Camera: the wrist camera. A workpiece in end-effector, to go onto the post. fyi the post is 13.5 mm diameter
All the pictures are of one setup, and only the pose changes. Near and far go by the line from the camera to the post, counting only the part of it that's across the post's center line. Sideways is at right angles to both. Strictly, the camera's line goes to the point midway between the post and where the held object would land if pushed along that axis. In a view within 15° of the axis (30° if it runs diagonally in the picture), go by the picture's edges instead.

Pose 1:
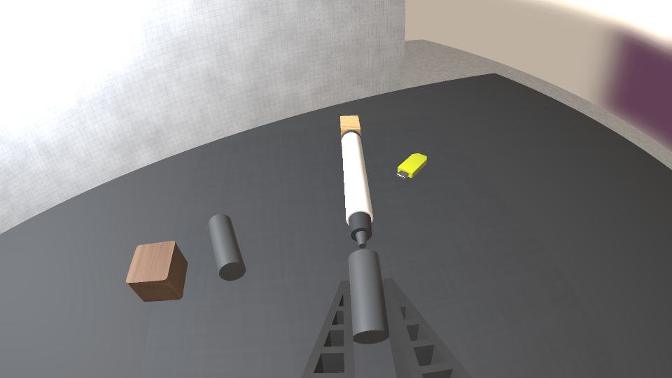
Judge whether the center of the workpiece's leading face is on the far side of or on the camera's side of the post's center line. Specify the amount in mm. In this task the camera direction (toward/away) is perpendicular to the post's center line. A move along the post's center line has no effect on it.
0.0 mm

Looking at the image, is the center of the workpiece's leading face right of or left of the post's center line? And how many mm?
0.0 mm

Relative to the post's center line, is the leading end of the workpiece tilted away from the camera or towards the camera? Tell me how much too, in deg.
0°
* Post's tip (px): [362, 246]
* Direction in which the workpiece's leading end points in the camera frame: [-0.01, -0.63, 0.78]

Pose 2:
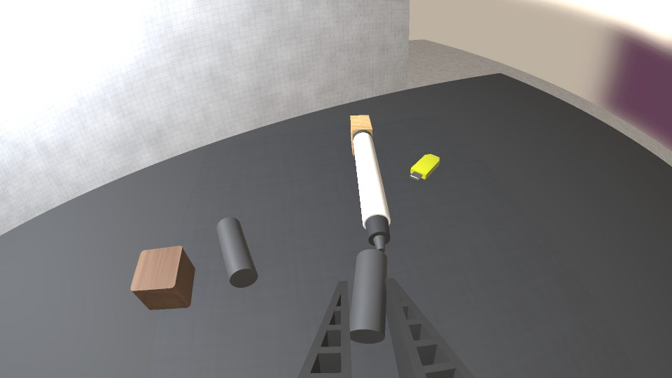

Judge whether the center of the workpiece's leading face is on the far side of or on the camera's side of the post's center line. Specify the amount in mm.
Far side, 2.7 mm

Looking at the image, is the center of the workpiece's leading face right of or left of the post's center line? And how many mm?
Left, 5.4 mm

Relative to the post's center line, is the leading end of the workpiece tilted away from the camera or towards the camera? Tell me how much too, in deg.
Away, 2°
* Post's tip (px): [381, 250]
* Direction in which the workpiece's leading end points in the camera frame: [0.13, -0.61, 0.78]

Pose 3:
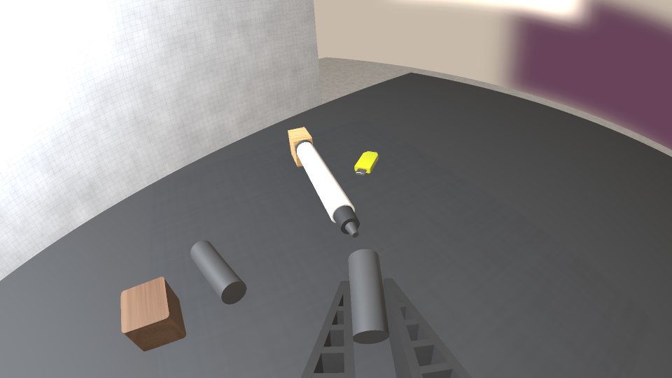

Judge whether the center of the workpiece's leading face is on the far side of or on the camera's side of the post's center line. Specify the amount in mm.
Camera's side, 1.7 mm

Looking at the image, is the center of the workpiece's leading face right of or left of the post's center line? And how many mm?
Left, 2.7 mm
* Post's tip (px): [355, 234]
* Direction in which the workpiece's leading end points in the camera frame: [-0.01, -0.63, 0.78]
